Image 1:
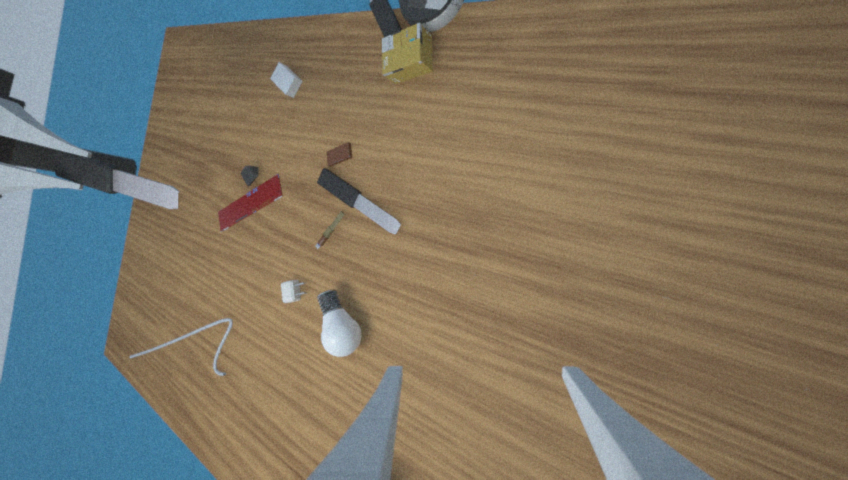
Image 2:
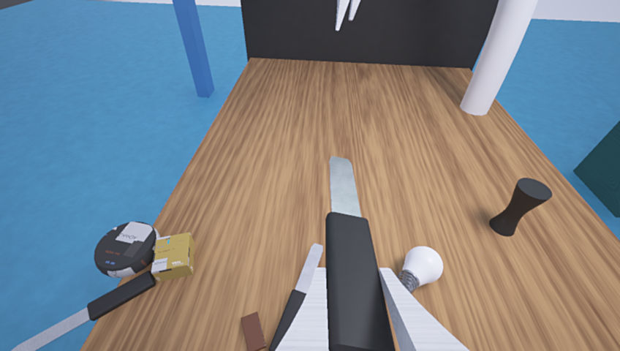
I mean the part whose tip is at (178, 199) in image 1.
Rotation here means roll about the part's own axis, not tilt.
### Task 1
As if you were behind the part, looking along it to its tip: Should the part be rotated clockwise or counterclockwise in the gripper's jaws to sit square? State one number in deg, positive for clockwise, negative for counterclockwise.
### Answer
-14
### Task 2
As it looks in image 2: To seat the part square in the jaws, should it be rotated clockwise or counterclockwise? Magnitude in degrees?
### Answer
14° counterclockwise
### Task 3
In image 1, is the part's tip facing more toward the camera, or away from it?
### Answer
Toward
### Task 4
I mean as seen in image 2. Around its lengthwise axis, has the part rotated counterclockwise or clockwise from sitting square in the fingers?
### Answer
Clockwise
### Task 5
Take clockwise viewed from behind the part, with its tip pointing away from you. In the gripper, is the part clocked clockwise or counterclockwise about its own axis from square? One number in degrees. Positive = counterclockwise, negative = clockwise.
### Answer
-14
